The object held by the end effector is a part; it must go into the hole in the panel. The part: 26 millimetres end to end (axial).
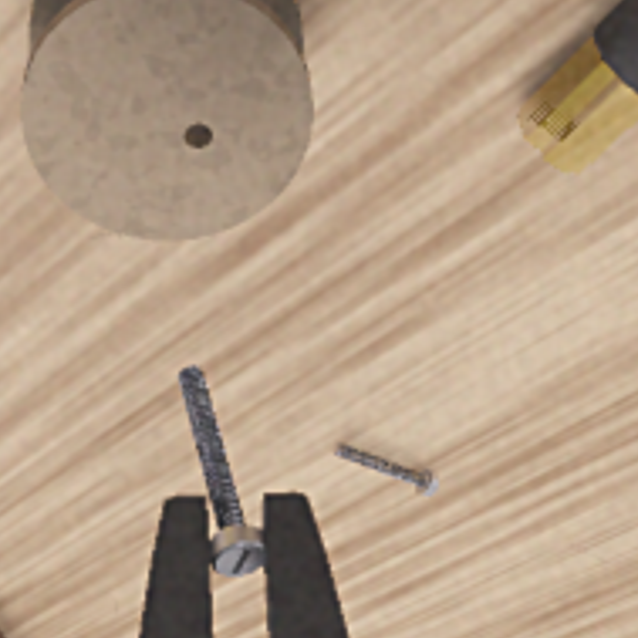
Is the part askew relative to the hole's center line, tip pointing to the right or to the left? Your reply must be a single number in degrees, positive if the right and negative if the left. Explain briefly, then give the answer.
Tip at [190, 373]
20 mm back along its center line: [228, 515]
If it were straight, that would be at [195, 520]
The difference has a component of 33.2 px to the right
At about 10.08 px/mm, that's 33.2 / 10.08 = 3.3 mm
Its tail end leans asin(3.3 / 20) = 9° that way, so its tip points to the left
Answer: -9
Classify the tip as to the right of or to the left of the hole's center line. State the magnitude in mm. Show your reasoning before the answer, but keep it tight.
Tip at [190, 373], hole at [198, 136]
Gap along the axis ≈ 47.0 mm
Pushed straight in, it lands at [181, 118]
Its miss has a component of 16.4 px to the left
Scale that way ≈ 7.41 px/mm
Offset = 16.4 / 7.41 = 2.2 mm
Answer: 2.2 mm left
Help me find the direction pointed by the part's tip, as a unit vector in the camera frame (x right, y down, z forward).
[-0.19, -0.79, 0.59]
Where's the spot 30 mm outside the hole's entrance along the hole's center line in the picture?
[206, 286]
